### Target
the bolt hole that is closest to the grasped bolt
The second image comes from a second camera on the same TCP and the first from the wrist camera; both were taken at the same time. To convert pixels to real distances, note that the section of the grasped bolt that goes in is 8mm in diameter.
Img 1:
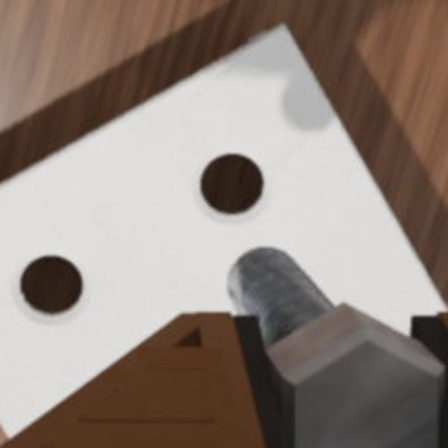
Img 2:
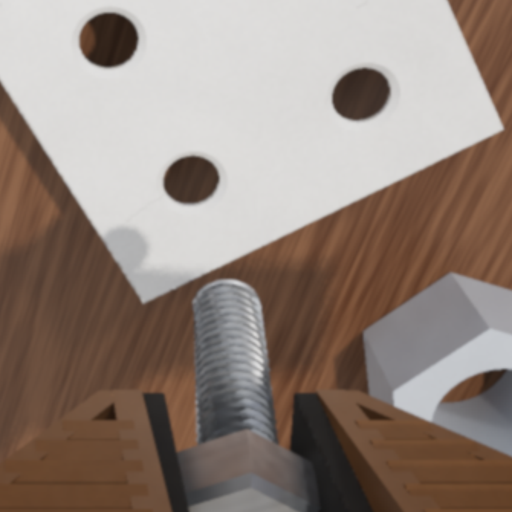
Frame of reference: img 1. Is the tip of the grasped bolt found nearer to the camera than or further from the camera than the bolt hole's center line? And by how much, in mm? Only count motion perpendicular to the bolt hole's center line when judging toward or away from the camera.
0.0 mm
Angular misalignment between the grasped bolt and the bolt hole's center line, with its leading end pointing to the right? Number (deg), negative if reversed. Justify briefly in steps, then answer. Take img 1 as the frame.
Leading end at [263, 282]
30 mm back along its center line: [355, 407]
If it were straight, that would be at [311, 439]
The difference has a component of 51.7 px to the right
At about 13.18 px/mm, that's 51.7 / 13.18 = 3.9 mm
Its tail end leans asin(3.9 / 30) = 7° that way, so its leading end points to the left
So: -7
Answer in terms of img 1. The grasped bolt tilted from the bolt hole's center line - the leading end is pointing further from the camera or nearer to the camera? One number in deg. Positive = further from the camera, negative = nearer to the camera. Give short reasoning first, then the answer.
Leading end at [263, 282]
30 mm back along its center line: [355, 407]
If it were straight, that would be at [311, 439]
The difference has a component of 15.9 px nearer to the camera
At about 12.32 px/mm, that's 15.9 / 12.32 = 1.3 mm
Its tail end leans asin(1.3 / 30) = 2° that way, so its leading end points further from the camera
So: 2
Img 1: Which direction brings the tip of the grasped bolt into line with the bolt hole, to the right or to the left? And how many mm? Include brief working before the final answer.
Leading end at [263, 282], bolt hole at [232, 186]
Gap along the axis ≈ 31.3 mm
Pushed straight in, it lands at [233, 186]
Its miss has a component of 1.0 px to the right
Scale that way ≈ 7.79 px/mm
Offset = 1.0 / 7.79 = 0.1 mm
So: 0.1 mm left
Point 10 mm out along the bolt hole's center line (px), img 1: [240, 212]
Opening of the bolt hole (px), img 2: [191, 183]
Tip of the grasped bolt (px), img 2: [226, 304]
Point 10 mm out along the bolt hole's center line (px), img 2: [201, 216]
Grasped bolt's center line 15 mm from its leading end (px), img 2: [233, 395]
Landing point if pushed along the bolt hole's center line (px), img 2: [191, 183]
